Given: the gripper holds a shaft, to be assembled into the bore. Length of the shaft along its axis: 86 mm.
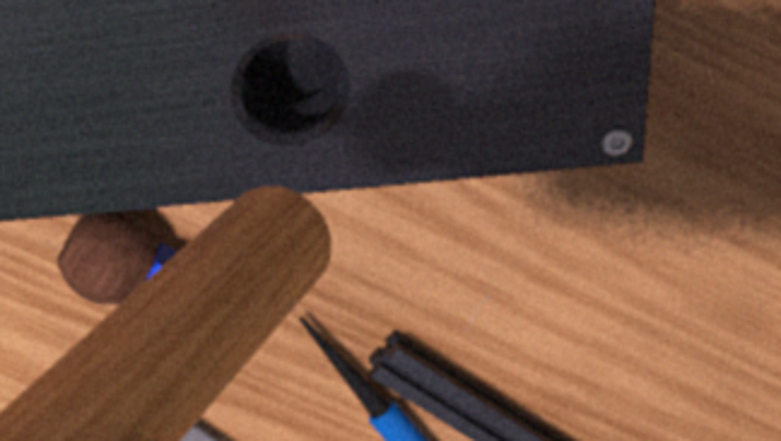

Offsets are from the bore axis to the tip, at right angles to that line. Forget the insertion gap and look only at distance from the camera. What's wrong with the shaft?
Too far from the camera.
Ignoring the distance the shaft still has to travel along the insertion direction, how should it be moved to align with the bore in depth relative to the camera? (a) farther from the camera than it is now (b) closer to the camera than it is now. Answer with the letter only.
b
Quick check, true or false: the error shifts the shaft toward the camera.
False
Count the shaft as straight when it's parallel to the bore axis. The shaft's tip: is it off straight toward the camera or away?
Away, by 3°.
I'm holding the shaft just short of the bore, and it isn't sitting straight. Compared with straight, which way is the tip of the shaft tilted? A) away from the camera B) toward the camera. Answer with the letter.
A
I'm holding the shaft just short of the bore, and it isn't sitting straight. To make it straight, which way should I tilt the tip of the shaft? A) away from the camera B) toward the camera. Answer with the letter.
B
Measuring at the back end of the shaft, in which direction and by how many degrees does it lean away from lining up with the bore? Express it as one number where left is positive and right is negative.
+21°
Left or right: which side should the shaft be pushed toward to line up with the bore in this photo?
right
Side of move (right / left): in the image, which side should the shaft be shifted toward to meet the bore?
Right
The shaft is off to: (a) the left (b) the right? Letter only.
a
